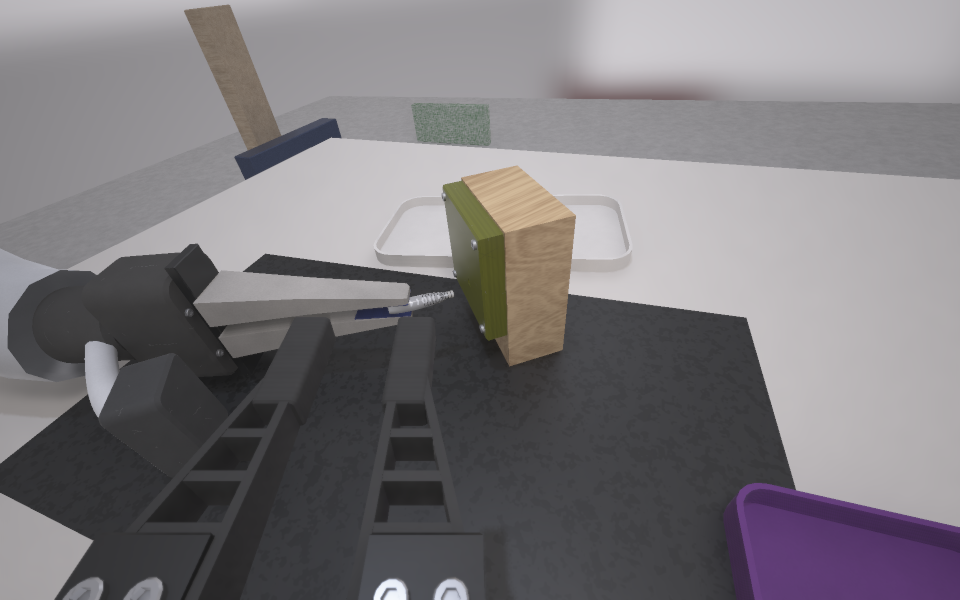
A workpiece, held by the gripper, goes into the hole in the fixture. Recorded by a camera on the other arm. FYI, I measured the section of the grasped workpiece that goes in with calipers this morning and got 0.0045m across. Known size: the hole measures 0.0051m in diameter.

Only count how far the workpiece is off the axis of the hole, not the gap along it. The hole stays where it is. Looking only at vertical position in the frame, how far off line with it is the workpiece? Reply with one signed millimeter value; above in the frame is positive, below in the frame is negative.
-4.2 mm
